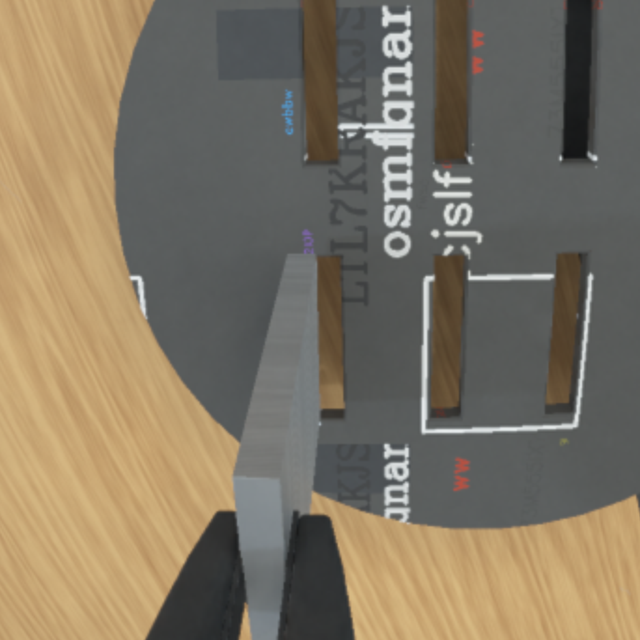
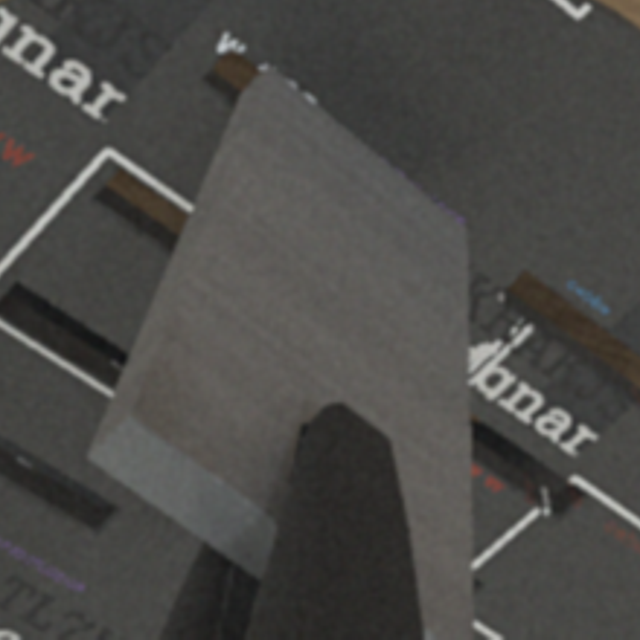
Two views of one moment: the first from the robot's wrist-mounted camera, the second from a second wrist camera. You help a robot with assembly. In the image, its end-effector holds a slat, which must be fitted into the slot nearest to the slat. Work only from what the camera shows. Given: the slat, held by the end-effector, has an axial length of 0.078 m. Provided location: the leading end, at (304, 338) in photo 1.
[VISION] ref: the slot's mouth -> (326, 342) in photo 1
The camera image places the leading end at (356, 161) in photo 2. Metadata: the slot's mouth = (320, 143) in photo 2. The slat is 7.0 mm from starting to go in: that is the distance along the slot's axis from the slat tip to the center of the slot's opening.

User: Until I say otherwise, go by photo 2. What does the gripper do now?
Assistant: Swing the slat's back end 3 degrees to the right, pivoting on its leading end. Shift the slat 6 mm to the left and 1 mm away from the viewer. Then push it straight in.
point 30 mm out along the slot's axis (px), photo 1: (318, 404)
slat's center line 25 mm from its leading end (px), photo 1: (295, 397)
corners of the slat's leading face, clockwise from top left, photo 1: (287, 253), (316, 253), (320, 414), (293, 414)
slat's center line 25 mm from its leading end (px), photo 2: (341, 249)
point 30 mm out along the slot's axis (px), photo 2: (306, 251)
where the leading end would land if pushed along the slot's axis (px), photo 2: (358, 139)
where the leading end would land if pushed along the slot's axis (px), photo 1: (306, 326)
